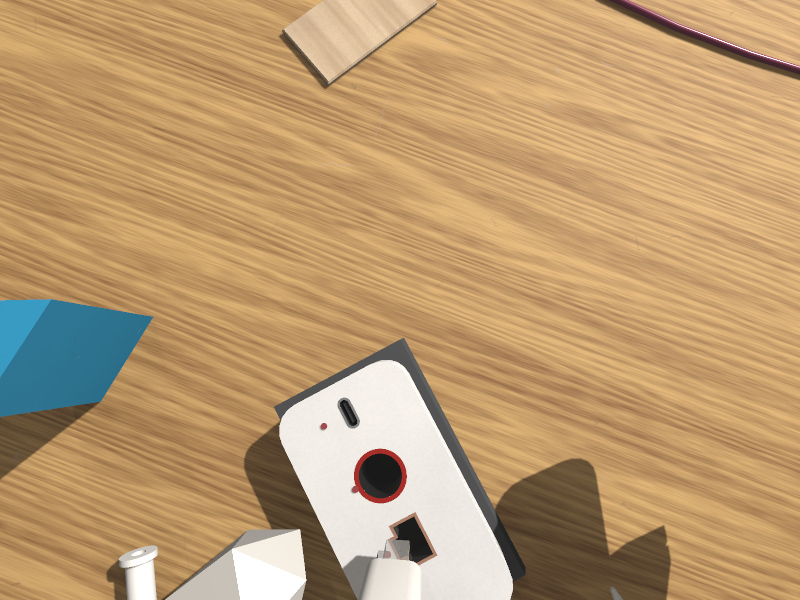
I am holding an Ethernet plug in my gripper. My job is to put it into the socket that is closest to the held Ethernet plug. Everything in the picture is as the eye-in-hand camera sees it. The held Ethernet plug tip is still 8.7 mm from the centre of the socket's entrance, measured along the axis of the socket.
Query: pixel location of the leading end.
x=397, y=560
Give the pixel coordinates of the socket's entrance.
x=413, y=540
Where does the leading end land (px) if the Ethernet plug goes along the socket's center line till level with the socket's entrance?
x=398, y=546
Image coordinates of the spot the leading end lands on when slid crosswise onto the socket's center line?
x=412, y=553
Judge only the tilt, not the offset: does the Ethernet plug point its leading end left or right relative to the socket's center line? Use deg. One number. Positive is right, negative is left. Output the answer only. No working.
0.9
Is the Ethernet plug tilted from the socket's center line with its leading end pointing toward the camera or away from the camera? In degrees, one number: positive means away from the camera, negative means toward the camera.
-0.6
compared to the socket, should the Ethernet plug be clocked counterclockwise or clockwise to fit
counterclockwise
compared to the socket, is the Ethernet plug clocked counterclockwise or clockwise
clockwise
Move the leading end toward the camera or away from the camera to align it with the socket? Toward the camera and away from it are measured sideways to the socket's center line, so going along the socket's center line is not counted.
Toward
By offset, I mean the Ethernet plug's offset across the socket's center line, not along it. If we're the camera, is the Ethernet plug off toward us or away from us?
away from us
